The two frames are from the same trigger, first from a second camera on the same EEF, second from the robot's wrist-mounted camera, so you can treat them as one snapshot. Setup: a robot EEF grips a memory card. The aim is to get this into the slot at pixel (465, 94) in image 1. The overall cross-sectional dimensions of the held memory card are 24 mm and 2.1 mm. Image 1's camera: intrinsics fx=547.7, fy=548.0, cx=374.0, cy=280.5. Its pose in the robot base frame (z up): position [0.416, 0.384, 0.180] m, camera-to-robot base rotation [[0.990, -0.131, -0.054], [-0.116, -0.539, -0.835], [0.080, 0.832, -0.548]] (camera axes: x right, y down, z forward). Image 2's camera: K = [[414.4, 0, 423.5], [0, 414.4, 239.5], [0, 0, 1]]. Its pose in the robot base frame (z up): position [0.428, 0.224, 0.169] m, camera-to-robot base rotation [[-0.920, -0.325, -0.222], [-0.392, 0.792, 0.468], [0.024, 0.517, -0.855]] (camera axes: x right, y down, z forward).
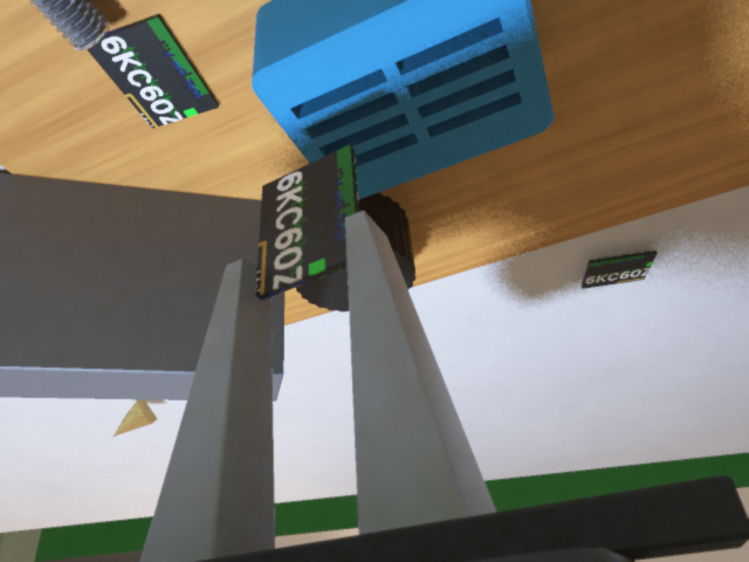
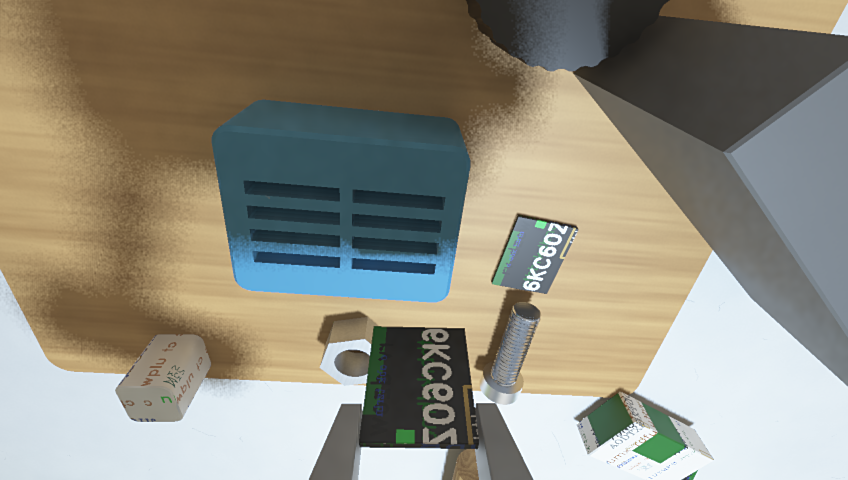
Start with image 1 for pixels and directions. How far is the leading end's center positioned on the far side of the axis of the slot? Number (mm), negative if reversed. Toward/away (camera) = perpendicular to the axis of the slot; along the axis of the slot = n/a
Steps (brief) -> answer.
Image 1: leading end at (307, 168), slot at (465, 94)
Image 2: leading end at (419, 329), slot at (293, 215)
Let g be the gap along the axis, d the offset away from image 1's camera, and s the offset to the right in image 1
s ≈ -40.9 mm
In image 1 it looks 4.2 mm out along the axis: 0.64 g + 0.75 d + 0.16 s = 4.2
In image 2 it looks 12.4 mm out along the axis: 0.53 g - 0.84 d + 0.15 s = 12.4
Solving: g = 24.5 mm, d = -6.6 mm
Answer: -6.6
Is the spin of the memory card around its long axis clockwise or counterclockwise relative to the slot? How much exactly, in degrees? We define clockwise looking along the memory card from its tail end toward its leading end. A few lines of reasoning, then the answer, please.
Across its leading end, its midline runs from (265, 187) to (352, 147)
Matched to the slot, that would run from (263, 185) to (353, 149)
So it's rolled about 4° counterclockwise
Answer: counterclockwise, 4°
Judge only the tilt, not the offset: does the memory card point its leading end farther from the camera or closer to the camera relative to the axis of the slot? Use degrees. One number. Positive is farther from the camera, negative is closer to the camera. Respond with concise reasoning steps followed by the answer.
If it were straight, the memory card would be seen about 45° from end-on
It's seen about 43° from end-on
Its tail end leans 45 - 43 = 2° closer to the camera, so its leading end points farther from the camera
Answer: +2
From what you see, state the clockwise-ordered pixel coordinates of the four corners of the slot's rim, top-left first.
(416, 107), (513, 68), (516, 81), (421, 118)
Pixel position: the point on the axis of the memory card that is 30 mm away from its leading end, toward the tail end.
(307, 271)
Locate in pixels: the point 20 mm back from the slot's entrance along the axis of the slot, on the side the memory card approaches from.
(479, 148)
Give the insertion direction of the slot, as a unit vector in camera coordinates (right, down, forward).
[-0.08, -0.83, 0.55]
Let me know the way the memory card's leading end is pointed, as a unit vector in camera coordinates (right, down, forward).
[-0.07, -0.81, 0.58]
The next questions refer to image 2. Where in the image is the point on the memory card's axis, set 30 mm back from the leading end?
(419, 436)
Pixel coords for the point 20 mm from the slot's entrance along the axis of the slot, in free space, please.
(273, 253)
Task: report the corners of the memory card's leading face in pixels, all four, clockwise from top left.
(373, 325), (464, 327), (463, 333), (373, 331)
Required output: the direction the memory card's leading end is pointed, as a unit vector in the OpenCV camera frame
[-0.01, -0.55, 0.84]
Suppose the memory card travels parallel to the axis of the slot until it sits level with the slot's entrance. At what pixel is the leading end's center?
(418, 275)
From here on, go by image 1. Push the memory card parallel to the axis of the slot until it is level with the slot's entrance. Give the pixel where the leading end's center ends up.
(306, 99)
